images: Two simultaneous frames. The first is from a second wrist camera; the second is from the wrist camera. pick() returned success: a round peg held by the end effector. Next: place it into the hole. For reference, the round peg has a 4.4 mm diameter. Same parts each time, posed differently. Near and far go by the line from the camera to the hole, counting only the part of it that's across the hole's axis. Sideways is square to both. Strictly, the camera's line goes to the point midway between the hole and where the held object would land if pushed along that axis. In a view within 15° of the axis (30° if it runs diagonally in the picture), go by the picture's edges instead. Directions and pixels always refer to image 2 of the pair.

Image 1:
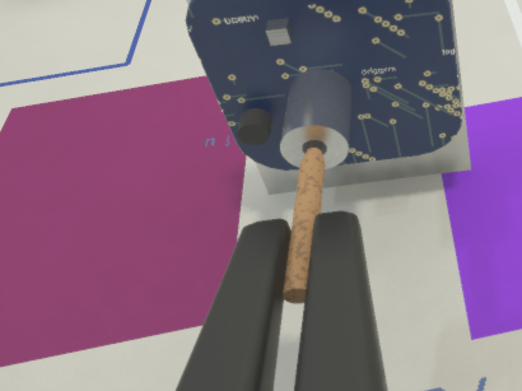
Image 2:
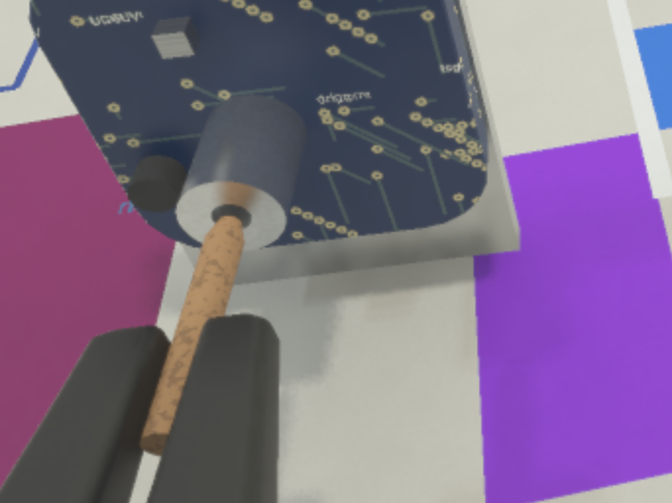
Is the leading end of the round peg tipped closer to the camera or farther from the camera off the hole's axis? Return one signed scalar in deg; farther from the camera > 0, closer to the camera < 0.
0

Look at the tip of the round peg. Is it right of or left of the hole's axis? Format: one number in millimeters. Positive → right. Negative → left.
0.0

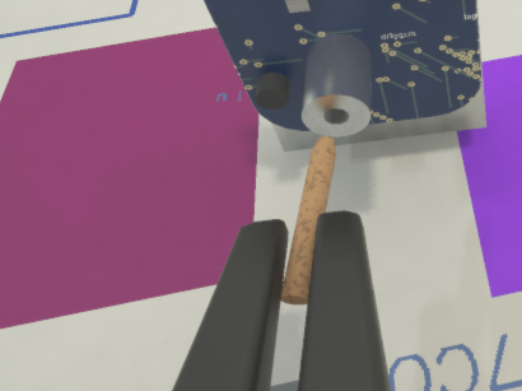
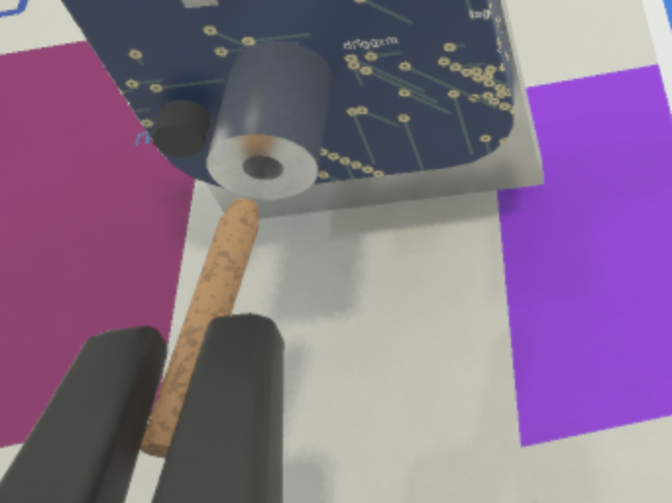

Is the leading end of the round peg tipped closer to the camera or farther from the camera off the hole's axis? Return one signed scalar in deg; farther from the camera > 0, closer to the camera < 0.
-8

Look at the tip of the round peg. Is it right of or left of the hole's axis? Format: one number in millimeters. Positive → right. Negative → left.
-1.0
